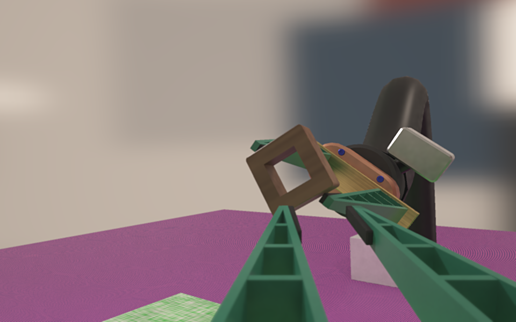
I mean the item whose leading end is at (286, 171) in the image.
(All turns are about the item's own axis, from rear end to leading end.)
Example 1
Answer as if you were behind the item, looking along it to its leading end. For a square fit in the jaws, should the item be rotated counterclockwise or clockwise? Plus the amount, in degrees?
clockwise, 25 deg
